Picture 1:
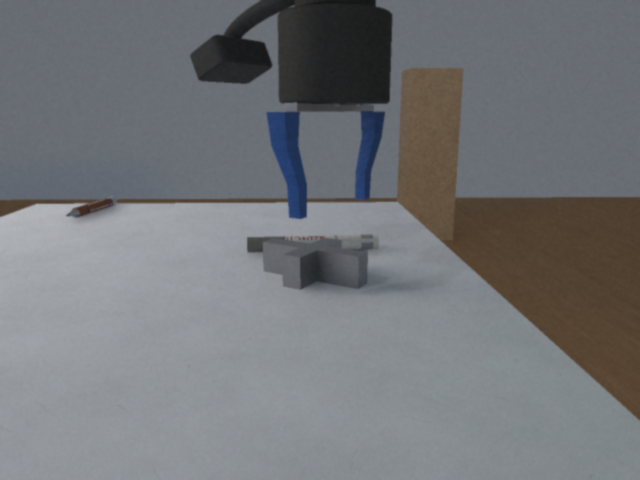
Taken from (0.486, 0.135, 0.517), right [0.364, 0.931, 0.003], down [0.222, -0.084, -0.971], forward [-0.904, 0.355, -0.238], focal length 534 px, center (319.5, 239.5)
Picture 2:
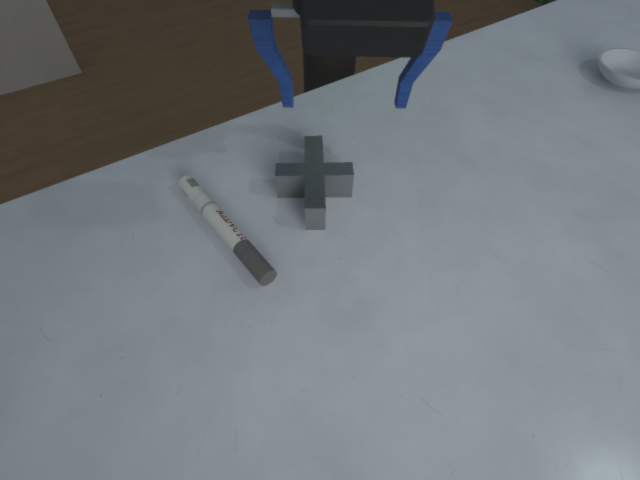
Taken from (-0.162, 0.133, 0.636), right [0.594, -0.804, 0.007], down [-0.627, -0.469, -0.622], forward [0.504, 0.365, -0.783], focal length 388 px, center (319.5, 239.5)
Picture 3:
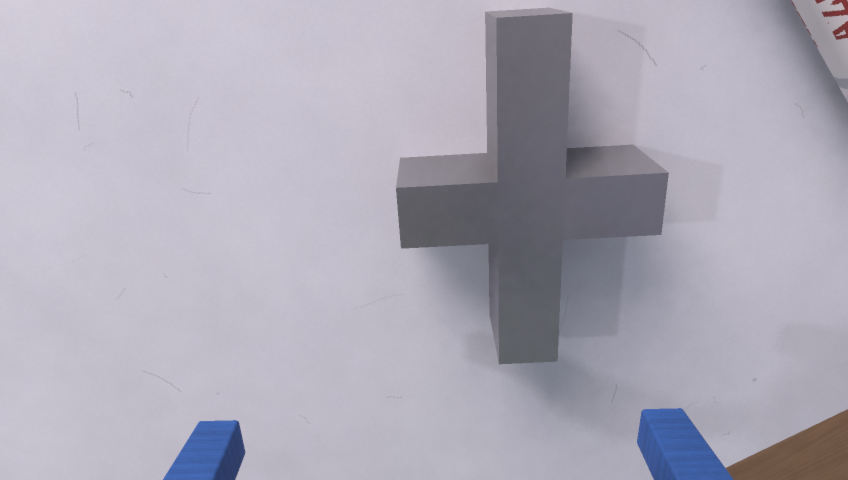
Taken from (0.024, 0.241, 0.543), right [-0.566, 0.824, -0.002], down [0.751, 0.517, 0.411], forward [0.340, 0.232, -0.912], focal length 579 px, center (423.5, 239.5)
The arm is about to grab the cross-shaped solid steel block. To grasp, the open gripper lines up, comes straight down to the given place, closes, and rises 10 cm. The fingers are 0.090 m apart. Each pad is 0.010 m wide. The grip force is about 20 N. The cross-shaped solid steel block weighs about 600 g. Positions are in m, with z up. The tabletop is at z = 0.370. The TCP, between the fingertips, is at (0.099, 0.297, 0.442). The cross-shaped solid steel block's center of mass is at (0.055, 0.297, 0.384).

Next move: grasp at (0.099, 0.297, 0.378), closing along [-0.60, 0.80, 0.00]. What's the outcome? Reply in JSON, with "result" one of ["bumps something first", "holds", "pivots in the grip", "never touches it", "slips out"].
{"result": "pivots in the grip"}
